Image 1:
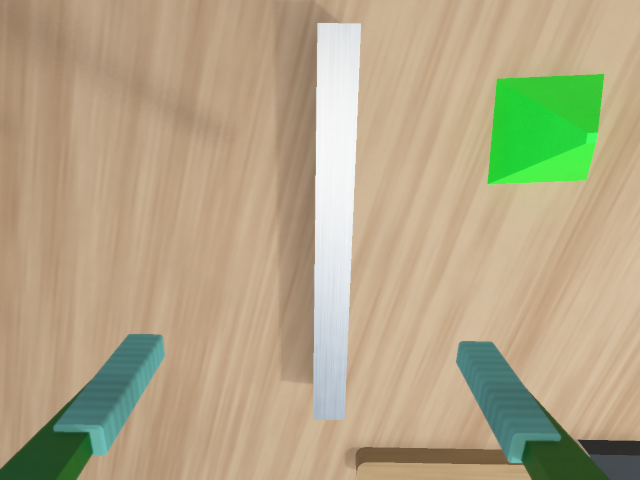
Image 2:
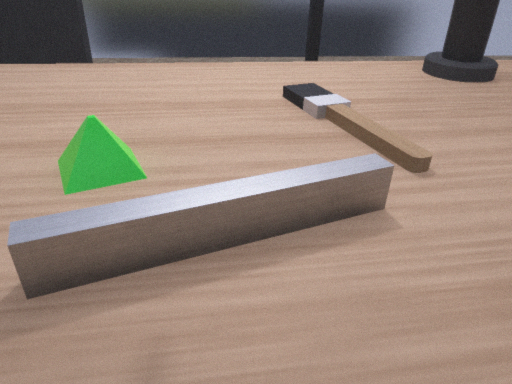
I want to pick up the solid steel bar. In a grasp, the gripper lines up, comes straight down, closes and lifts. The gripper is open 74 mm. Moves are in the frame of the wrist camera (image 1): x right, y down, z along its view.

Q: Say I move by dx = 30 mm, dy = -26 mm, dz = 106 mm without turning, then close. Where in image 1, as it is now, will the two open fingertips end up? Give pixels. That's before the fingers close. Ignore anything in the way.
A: (302, 242) and (446, 245)

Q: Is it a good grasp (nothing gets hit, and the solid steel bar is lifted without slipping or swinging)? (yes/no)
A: yes

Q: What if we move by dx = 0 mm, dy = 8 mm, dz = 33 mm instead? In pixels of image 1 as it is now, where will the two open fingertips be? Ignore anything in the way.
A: (202, 344) and (423, 349)

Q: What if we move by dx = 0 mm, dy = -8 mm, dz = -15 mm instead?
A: (137, 326) and (480, 333)

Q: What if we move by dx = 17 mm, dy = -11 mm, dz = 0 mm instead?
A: (233, 303) and (524, 309)

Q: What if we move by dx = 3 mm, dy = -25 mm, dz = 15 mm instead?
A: (193, 245) and (449, 251)

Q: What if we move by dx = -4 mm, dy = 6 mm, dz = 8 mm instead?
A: (161, 361) and (432, 367)

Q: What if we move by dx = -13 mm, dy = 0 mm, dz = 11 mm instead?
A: (134, 335) and (397, 340)
